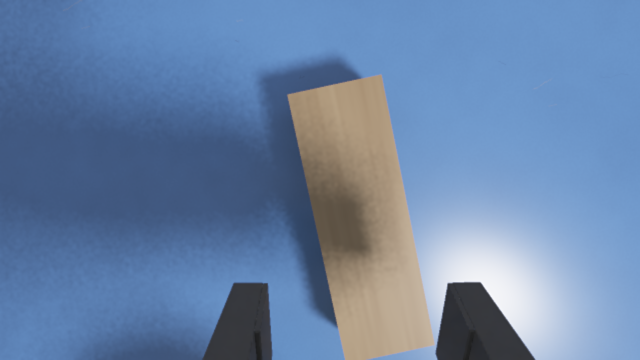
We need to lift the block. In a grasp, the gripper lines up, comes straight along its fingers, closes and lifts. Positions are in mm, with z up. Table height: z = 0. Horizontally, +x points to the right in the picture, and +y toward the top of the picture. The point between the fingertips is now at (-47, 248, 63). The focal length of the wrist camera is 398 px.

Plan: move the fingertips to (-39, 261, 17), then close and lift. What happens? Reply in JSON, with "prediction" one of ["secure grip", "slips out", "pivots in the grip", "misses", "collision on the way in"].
{"prediction": "secure grip"}

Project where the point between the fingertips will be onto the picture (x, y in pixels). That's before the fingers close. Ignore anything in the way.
(365, 229)

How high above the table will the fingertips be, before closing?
17 mm

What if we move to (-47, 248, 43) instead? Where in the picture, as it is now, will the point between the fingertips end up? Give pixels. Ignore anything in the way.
(349, 291)
